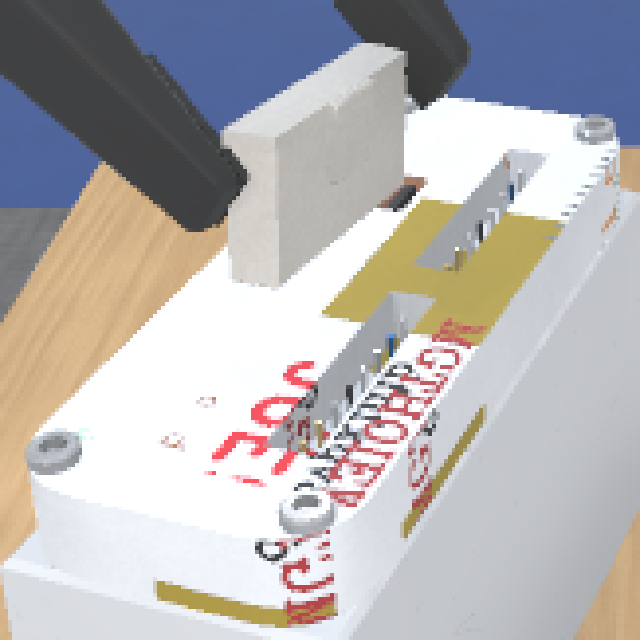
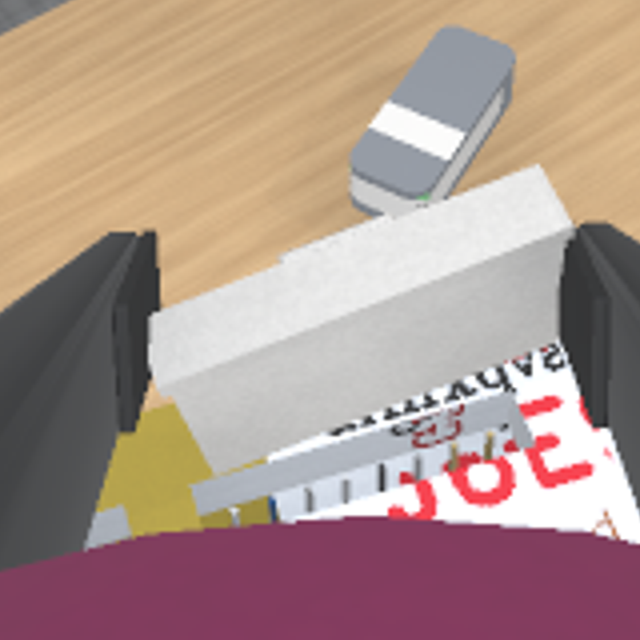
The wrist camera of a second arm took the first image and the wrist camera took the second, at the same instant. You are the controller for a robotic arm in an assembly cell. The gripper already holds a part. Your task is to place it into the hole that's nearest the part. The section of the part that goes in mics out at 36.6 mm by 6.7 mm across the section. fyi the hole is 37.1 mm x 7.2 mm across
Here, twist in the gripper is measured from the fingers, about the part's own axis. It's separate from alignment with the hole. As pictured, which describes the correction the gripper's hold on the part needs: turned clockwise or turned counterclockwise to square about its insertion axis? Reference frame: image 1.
It needs to be turned clockwise.
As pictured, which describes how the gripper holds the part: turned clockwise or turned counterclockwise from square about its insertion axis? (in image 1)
It's held turned counterclockwise from square.
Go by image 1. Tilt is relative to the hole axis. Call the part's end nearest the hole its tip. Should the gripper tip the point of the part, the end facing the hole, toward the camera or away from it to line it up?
Away from it
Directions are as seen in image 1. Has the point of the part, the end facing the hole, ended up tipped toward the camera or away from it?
Toward the camera
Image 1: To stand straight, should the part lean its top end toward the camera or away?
toward
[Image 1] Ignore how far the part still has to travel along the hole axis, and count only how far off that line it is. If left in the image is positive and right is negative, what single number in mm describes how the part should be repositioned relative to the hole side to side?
-3 mm
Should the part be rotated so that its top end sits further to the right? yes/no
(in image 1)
no
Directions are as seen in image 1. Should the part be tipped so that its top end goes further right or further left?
left
